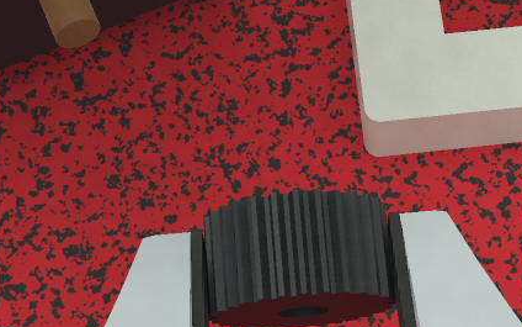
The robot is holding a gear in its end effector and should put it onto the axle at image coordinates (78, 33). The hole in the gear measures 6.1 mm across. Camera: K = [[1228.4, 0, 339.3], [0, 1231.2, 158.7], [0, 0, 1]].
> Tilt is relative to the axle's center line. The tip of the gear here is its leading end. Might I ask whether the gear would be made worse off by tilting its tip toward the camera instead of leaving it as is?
Yes
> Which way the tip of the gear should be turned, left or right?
It should be turned to the left.
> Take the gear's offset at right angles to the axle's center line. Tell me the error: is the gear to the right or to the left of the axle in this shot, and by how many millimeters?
To the right, 14.6 millimeters
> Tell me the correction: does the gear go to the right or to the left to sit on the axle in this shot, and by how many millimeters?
To the left, 14.6 millimeters
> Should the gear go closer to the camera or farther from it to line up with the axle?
Closer
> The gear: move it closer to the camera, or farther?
Closer
